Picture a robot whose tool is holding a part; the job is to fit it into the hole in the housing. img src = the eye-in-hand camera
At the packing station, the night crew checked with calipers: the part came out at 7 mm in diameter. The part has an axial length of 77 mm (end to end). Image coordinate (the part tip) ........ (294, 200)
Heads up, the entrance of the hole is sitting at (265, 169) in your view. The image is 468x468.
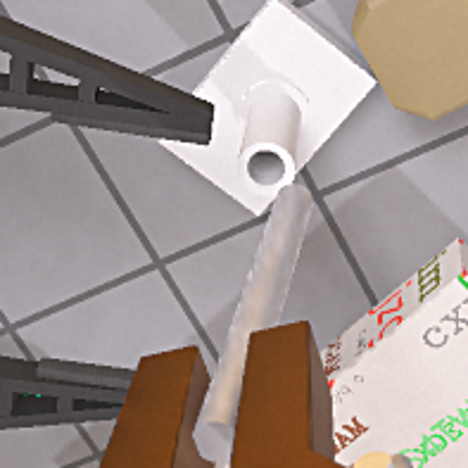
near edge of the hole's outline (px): (268, 151)
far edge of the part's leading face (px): (292, 217)
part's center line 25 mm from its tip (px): (274, 264)
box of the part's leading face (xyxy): [276, 183, 313, 217]
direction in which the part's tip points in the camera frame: [0.09, -0.53, 0.84]
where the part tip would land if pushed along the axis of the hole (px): (297, 176)
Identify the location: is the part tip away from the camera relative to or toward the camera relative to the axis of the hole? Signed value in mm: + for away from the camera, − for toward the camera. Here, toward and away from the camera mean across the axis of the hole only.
0.4
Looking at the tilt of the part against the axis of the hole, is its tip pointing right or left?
right
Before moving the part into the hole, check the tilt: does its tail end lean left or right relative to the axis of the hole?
left
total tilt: 5°
